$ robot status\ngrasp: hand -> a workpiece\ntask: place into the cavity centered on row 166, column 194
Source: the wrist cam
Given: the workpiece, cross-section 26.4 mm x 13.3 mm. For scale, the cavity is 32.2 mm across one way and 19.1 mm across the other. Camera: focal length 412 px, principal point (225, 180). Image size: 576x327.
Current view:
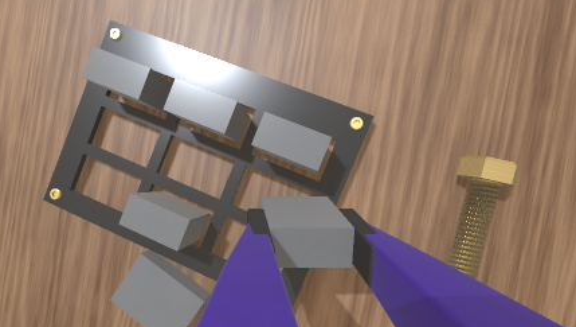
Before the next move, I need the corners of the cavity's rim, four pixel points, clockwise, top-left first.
(171, 134), (235, 160), (219, 200), (156, 173)
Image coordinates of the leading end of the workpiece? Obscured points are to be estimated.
(293, 212)
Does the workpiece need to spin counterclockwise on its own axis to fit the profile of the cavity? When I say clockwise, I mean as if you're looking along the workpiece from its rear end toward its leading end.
no
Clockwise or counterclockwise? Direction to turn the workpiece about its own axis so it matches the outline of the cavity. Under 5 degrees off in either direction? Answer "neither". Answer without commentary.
clockwise
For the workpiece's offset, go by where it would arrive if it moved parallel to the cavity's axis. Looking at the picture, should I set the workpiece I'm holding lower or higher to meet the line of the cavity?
higher
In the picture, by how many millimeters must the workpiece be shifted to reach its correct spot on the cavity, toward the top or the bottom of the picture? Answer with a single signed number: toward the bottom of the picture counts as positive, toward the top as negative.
-19.0 mm
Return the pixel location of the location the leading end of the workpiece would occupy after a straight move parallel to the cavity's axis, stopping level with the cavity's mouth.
(293, 210)
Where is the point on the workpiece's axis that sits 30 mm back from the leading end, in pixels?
(307, 241)
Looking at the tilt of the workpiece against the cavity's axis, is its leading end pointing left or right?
left
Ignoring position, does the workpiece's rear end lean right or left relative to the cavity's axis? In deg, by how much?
right, 10 degrees
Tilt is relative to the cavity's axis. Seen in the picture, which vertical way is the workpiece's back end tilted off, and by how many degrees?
Down, 14°
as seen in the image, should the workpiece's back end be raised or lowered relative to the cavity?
it should be raised.
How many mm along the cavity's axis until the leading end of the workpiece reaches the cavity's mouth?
14.9 mm
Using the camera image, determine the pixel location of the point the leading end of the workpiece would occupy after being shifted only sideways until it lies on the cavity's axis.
(185, 165)
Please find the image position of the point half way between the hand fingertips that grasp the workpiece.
(299, 224)
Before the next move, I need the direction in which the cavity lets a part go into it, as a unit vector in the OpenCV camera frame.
[0.19, 0.00, 0.98]
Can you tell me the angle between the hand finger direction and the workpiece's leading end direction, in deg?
0 degrees
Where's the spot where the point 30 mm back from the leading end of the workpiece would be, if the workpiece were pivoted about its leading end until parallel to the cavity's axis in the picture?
(290, 219)
